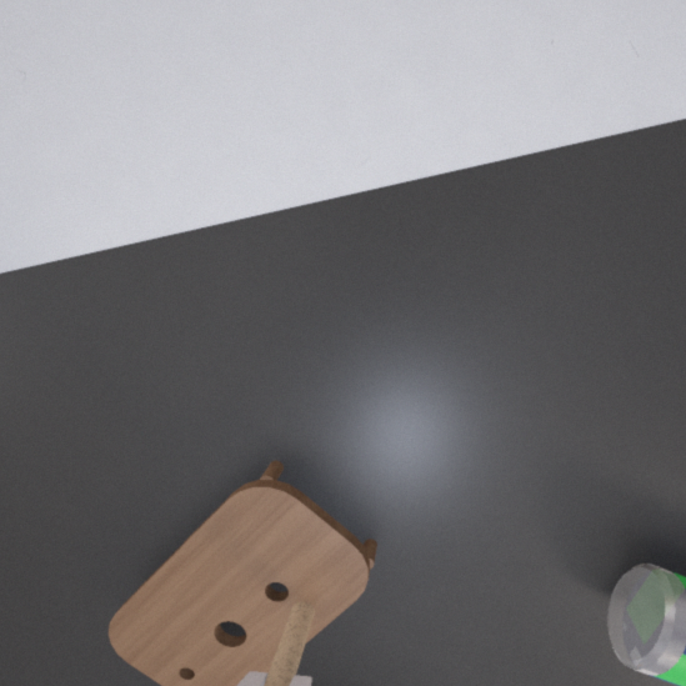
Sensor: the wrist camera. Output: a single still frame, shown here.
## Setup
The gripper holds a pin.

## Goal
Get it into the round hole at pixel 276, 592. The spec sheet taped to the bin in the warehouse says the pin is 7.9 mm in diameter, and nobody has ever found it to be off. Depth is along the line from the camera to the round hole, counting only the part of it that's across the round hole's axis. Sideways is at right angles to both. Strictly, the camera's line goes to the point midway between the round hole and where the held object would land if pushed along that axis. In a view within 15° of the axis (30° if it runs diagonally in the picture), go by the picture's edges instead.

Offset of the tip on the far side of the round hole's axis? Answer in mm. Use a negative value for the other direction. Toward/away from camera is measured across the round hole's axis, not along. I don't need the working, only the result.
4
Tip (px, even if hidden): (303, 609)
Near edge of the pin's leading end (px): (306, 602)
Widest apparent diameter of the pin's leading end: 20 px
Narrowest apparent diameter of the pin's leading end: 16 px
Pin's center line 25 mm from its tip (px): (283, 670)
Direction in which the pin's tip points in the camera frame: [0.01, -0.31, 0.95]
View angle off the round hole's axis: 43.3 deg
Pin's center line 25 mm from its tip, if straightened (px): (283, 670)
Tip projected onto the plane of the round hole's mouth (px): (303, 609)
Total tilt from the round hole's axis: 0.0 deg
